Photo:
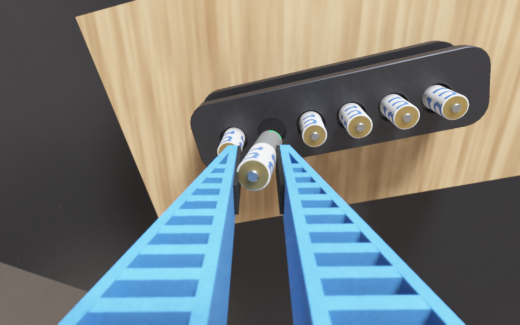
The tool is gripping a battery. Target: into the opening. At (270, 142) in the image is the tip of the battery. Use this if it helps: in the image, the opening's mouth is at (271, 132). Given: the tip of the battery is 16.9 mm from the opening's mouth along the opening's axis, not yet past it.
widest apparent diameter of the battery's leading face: 23 px
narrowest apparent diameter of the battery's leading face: 23 px
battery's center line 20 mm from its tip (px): (263, 154)
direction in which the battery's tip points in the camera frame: [0.15, -0.29, 0.95]
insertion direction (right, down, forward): [0.05, -0.40, 0.91]
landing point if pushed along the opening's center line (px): (270, 129)

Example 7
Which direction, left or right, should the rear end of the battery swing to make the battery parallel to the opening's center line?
right

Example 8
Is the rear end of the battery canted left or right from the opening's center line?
left

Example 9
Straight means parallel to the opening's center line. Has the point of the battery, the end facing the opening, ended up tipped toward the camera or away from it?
Away from it

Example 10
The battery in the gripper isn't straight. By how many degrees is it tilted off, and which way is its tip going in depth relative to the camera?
7°, tip away from the camera

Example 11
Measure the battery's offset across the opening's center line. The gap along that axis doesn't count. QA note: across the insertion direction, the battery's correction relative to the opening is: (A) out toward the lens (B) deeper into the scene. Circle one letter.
B

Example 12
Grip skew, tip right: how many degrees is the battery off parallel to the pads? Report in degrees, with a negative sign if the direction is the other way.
+9
